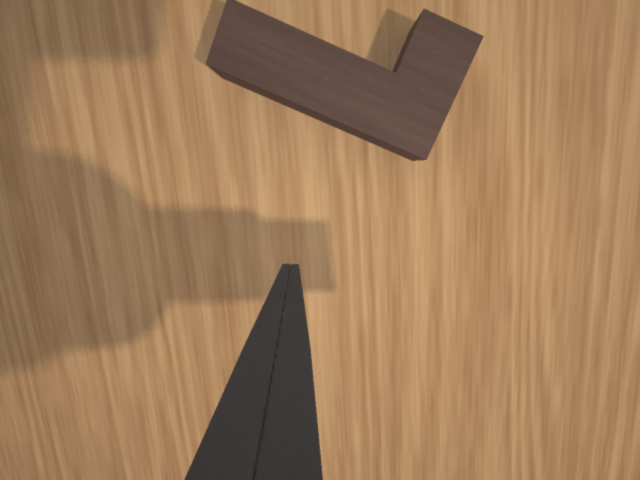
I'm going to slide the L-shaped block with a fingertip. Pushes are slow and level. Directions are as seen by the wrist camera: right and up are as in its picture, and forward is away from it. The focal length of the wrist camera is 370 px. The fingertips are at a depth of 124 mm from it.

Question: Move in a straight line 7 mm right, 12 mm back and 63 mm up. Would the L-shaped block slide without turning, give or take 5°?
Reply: No

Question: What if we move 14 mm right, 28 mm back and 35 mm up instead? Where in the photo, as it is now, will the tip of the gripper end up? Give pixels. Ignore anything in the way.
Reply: [335, 144]

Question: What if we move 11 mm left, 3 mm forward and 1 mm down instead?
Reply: [260, 272]

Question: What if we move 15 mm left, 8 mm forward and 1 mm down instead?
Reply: [251, 271]
